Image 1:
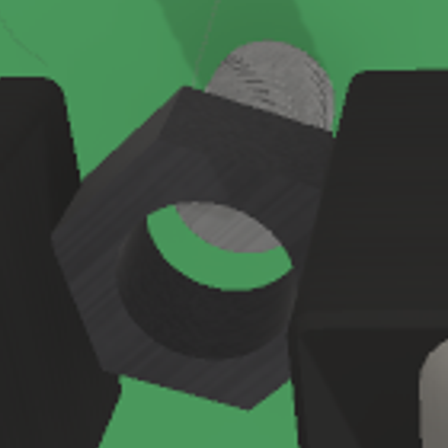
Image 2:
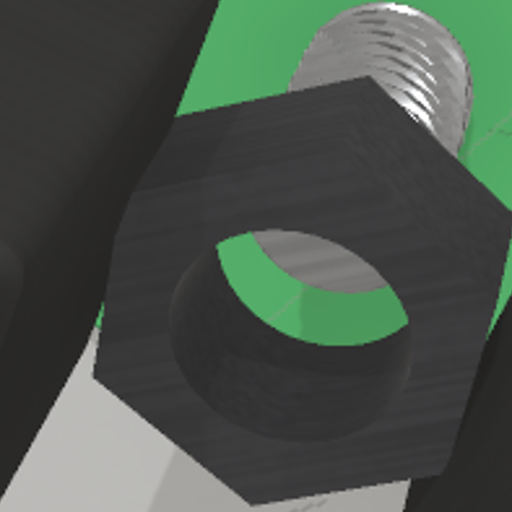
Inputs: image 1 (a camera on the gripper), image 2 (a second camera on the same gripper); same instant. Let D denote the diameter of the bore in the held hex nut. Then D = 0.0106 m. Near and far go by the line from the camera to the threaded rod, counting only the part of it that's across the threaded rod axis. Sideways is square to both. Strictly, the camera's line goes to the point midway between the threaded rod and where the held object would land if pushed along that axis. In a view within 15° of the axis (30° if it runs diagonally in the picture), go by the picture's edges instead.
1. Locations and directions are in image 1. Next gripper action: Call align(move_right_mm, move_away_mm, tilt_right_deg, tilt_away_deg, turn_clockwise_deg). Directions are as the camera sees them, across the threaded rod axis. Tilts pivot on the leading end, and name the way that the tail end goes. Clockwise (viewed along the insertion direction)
align(0.2, -0.1, 0, 0, 0)
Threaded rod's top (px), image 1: x=240, y=191
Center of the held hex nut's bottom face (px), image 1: x=228, y=218
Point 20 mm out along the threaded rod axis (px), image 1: x=183, y=354
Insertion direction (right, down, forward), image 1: [0.03, -0.54, 0.84]
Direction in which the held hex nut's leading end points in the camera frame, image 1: [0.03, -0.54, 0.84]
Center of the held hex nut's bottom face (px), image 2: x=327, y=249
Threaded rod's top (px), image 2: x=338, y=210
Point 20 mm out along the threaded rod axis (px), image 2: x=249, y=436
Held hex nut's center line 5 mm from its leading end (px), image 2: x=306, y=300
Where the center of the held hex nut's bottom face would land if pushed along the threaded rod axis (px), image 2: x=342, y=212
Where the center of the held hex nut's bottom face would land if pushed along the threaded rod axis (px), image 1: x=237, y=191
